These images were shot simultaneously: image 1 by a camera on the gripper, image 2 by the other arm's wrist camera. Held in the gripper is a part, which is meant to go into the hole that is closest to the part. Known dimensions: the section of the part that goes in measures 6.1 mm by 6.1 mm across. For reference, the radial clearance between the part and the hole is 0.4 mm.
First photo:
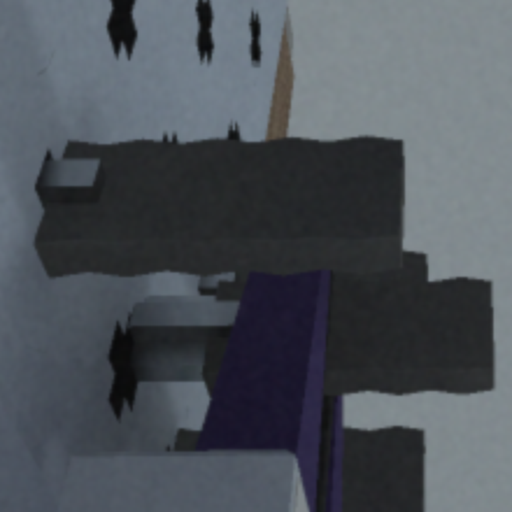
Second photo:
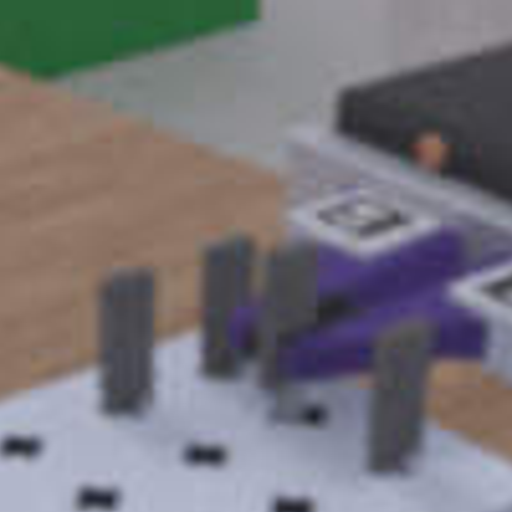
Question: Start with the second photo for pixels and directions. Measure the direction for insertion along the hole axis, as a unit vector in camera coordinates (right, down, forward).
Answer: [-0.01, 0.85, 0.53]
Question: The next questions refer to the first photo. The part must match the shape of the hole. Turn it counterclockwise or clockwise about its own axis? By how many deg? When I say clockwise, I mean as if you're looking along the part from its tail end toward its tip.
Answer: 0°
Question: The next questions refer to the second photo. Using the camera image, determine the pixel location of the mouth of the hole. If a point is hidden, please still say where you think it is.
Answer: (305, 415)
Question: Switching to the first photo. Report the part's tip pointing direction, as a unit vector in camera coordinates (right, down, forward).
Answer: [-1.00, 0.02, 0.02]
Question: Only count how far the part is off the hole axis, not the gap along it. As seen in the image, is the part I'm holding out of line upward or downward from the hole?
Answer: upward
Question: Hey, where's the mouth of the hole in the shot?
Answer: (124, 366)
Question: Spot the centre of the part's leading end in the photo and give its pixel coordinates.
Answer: (139, 338)
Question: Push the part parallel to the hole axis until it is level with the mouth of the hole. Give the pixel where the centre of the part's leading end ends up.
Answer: (137, 338)
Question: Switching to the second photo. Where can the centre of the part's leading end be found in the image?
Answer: (281, 417)
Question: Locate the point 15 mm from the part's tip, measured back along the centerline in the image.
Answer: (287, 322)
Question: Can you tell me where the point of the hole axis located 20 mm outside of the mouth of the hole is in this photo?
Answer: (313, 286)
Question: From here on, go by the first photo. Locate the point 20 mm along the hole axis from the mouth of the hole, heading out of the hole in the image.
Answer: (405, 363)
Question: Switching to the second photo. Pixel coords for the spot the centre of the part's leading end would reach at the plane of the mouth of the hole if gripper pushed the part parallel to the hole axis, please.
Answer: (281, 418)
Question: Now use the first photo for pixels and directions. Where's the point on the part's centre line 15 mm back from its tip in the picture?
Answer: (341, 335)
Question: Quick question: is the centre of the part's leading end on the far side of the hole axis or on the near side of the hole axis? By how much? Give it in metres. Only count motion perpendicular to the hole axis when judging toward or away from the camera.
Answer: Far side, 0.0029 m
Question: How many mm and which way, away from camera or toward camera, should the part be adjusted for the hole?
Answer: 2.9 mm toward the camera.
